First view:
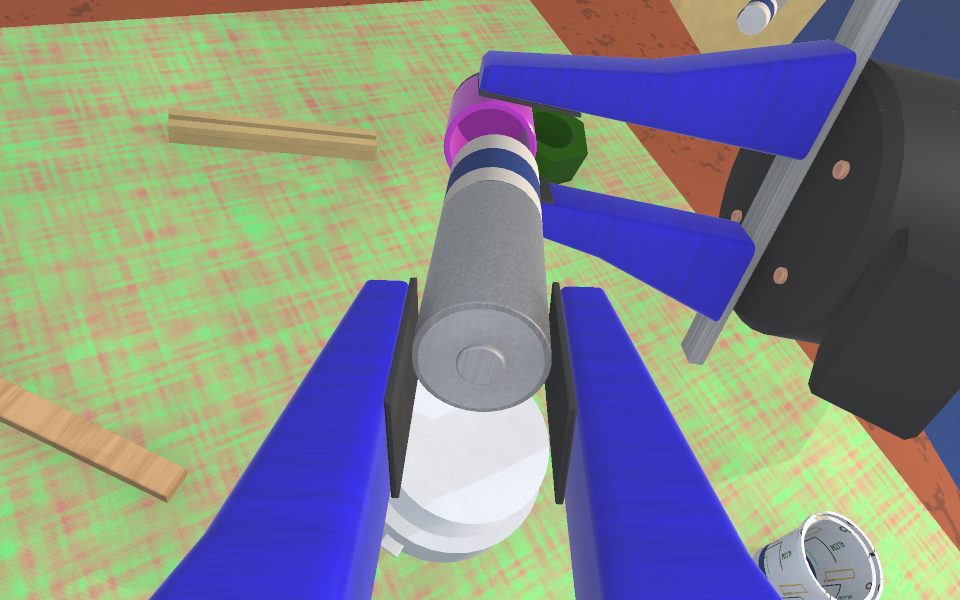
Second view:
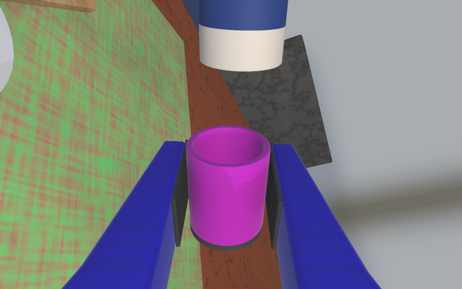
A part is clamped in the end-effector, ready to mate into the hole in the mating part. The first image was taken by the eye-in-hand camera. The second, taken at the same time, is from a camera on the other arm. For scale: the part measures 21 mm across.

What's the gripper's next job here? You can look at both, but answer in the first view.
Move the part 1.3 mm left and 2.4 mm farther from the camera. Then guide it straight in.

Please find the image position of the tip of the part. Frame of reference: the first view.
[494, 176]

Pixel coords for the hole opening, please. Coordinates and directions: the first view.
[490, 148]

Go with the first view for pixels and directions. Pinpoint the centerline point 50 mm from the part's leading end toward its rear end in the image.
[486, 289]

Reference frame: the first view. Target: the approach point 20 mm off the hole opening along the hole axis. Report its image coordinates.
[489, 177]

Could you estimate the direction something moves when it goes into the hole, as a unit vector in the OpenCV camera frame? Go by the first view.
[0.03, -0.56, 0.83]

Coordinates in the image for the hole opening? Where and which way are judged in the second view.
[228, 143]

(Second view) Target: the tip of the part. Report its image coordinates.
[240, 61]

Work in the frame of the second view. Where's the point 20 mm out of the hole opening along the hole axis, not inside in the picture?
[229, 79]

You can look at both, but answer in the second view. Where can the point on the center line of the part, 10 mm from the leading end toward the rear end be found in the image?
[242, 19]

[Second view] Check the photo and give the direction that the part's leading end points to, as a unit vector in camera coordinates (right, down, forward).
[-0.02, 0.87, 0.49]

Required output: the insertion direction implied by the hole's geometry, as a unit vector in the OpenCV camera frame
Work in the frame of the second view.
[-0.02, 0.86, 0.51]

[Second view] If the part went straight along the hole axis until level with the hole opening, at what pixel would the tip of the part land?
[237, 145]

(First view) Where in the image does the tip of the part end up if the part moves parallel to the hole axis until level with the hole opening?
[495, 140]

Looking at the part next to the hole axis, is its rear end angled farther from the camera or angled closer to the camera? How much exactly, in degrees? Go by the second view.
Farther, 1°

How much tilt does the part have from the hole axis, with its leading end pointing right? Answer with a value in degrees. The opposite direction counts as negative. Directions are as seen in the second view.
0
